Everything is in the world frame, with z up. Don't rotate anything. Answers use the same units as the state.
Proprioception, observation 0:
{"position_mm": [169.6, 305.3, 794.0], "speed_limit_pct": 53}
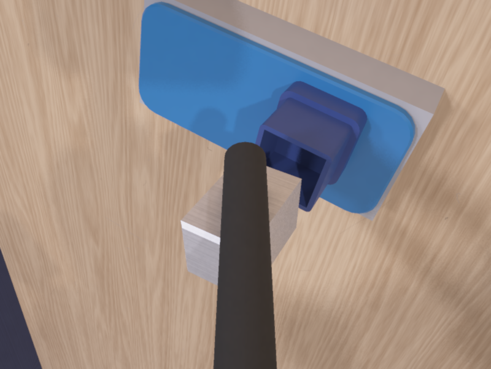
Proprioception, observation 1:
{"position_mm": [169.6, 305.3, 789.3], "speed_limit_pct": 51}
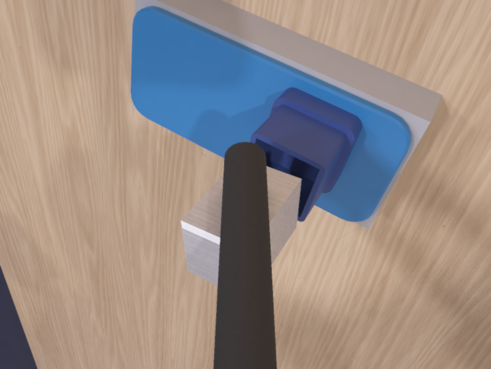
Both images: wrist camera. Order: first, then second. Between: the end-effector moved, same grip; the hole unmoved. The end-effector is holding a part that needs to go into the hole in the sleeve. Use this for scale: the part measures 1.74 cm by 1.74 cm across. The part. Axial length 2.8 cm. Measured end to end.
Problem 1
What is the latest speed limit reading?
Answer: 51%
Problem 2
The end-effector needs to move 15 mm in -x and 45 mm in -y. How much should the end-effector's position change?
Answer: [-15.0, -45.0, 0.0]
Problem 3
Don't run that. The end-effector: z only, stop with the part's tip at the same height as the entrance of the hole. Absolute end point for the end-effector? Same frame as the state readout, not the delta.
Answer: [169.6, 305.3, 783.7]
